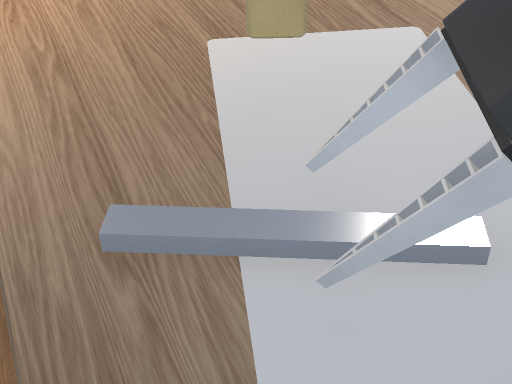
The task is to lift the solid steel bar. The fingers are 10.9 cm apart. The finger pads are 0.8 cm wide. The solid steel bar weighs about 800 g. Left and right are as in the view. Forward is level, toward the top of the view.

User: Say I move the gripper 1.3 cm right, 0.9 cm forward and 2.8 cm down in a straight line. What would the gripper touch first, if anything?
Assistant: The table
